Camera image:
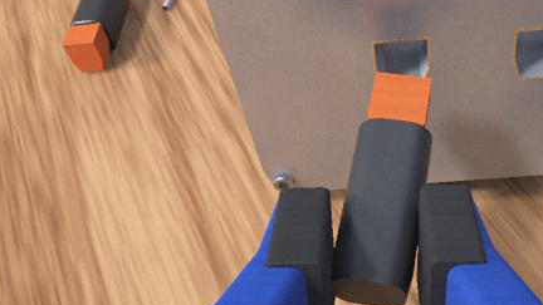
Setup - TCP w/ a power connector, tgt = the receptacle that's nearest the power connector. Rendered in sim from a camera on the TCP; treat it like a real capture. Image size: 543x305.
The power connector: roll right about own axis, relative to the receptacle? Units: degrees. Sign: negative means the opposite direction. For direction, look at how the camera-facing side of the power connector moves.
+5
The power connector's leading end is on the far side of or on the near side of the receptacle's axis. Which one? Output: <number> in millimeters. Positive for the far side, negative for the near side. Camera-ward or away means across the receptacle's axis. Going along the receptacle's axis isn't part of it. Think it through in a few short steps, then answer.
Tip at [403, 93], receptacle at [402, 65]
Gap along the axis ≈ 14.1 mm
Pushed straight in, it lands at [401, 57]
Its miss has a component of 8.4 px to the near side
Scale that way ≈ 3.3 px/mm
Offset = 8.4 / 3.3 = 2.5 mm
Answer: -2.5
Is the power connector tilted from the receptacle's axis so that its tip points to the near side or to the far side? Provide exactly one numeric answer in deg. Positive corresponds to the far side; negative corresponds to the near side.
-12
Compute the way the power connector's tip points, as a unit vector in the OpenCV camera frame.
[0.15, -0.91, 0.39]
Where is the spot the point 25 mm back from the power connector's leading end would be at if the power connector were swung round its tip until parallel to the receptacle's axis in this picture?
[408, 168]
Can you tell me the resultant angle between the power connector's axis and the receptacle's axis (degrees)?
16
